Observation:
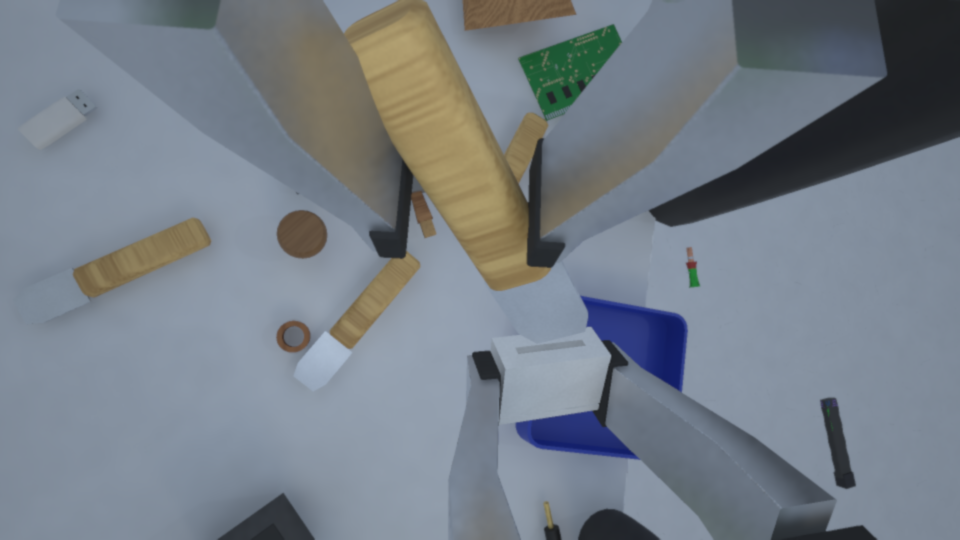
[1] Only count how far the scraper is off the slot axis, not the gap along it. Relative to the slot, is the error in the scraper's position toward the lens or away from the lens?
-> Toward the lens
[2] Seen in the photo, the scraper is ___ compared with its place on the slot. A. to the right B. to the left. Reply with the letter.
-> A
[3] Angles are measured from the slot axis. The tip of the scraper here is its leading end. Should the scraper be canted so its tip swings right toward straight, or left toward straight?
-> Left
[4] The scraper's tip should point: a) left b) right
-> a
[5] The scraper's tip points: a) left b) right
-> b
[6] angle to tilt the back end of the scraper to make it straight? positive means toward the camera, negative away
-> -22°
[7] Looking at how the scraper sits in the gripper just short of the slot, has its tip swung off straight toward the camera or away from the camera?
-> Its tip has swung 22° away from the camera.
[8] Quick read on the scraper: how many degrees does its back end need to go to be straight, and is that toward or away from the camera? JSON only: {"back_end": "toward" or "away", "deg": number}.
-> {"back_end": "away", "deg": 22}
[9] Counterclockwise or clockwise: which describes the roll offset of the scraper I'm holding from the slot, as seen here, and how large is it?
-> Clockwise, 18°.
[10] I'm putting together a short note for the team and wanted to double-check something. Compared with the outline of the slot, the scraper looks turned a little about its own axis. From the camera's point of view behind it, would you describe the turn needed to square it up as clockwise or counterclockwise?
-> Counterclockwise
